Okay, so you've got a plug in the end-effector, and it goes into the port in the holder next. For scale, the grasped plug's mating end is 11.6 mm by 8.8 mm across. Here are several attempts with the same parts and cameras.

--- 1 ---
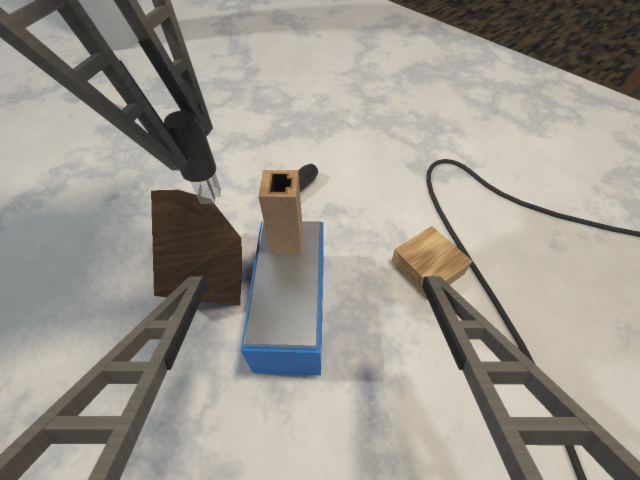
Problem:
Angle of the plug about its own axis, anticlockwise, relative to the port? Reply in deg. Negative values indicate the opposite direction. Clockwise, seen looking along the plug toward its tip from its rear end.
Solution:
+7

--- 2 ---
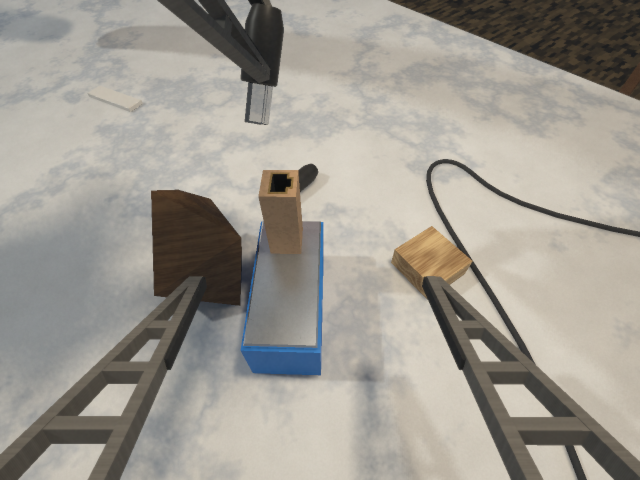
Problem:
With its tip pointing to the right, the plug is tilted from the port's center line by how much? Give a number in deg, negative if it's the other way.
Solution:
-16
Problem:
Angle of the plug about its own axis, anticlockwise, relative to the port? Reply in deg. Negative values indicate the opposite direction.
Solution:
0
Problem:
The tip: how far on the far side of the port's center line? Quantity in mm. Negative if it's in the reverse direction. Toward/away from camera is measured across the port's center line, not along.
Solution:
+7

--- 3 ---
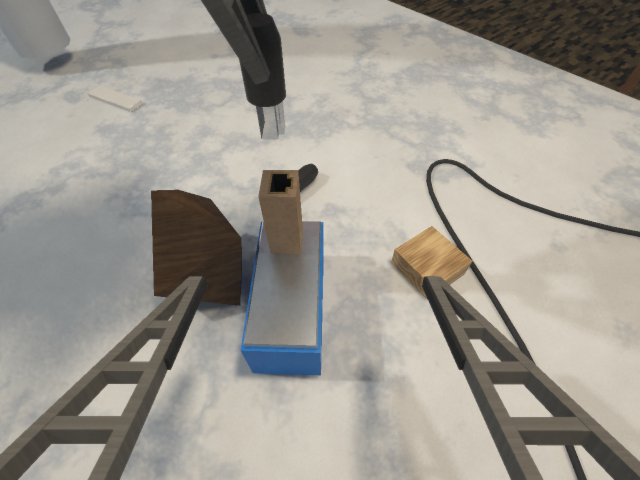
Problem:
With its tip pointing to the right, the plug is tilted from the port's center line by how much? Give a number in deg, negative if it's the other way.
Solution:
0
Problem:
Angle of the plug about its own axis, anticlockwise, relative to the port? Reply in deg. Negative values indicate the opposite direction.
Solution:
0
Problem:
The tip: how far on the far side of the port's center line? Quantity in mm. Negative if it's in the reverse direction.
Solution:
0

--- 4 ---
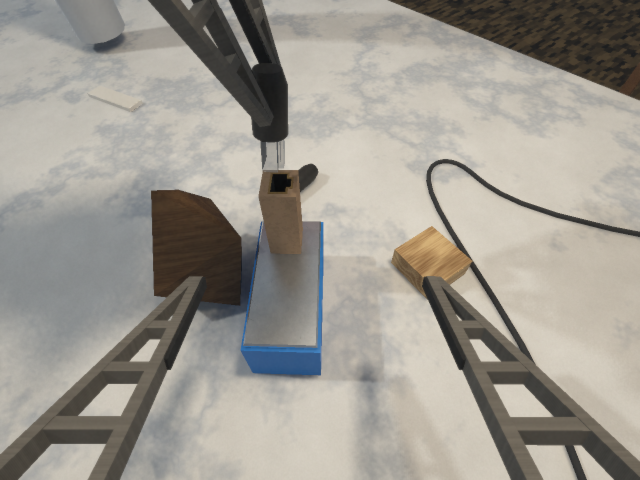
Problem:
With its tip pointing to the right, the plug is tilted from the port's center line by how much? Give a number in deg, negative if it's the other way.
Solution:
-5
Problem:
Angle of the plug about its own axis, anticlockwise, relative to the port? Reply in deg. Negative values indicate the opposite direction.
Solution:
-2
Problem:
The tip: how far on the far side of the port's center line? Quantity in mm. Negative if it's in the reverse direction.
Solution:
0

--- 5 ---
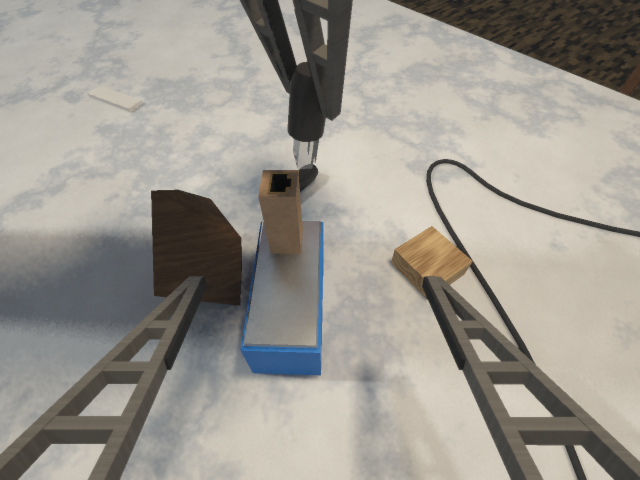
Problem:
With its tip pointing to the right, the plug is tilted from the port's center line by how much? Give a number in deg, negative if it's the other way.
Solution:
-7
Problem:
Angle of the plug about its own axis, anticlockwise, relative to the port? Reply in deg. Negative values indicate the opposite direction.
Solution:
+14

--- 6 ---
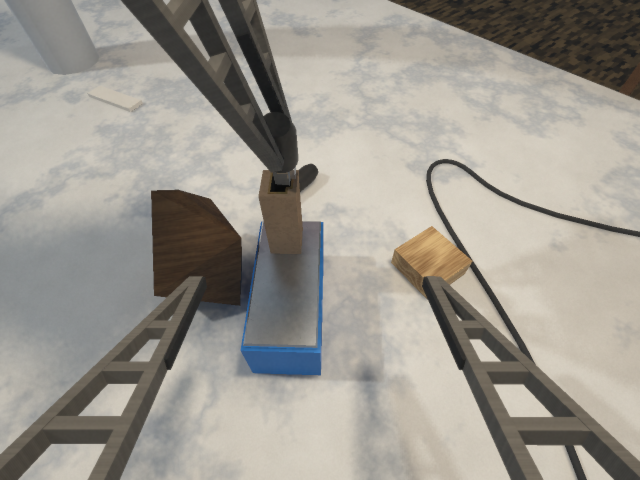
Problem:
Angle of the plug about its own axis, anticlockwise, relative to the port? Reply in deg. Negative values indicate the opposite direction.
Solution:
-3
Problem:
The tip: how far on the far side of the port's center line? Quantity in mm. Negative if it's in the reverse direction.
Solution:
+1

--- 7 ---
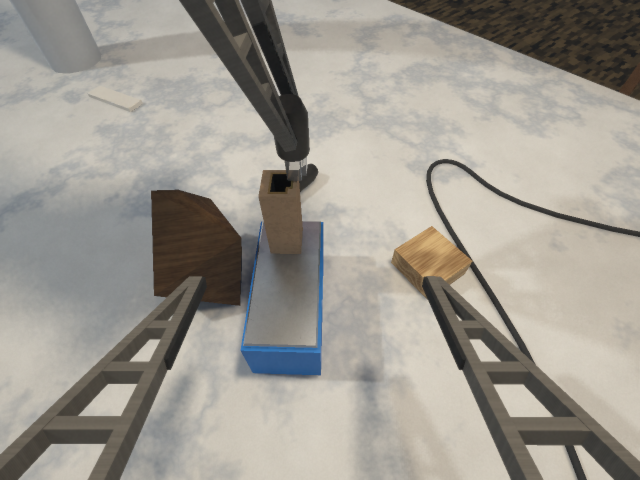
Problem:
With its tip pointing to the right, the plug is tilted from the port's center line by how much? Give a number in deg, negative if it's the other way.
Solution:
+1
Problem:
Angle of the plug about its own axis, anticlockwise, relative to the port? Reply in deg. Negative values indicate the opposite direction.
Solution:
-2
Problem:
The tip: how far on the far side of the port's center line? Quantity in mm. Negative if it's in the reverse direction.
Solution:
+6

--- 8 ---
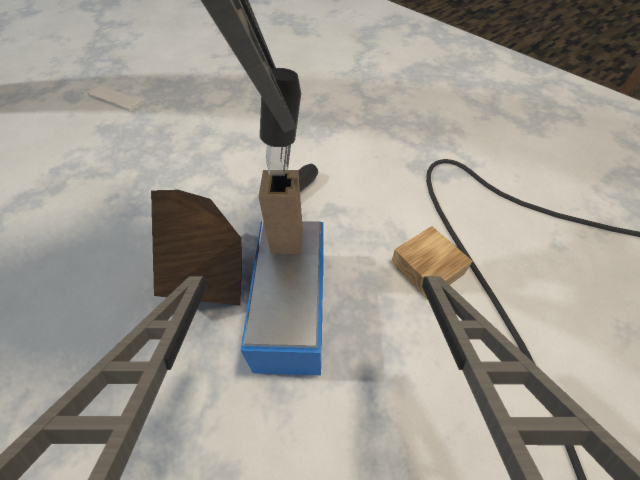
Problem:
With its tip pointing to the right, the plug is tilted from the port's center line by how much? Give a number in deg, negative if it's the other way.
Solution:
-11
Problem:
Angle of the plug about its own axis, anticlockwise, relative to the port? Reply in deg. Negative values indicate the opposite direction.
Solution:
+14
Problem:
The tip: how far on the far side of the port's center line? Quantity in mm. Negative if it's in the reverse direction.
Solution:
-2
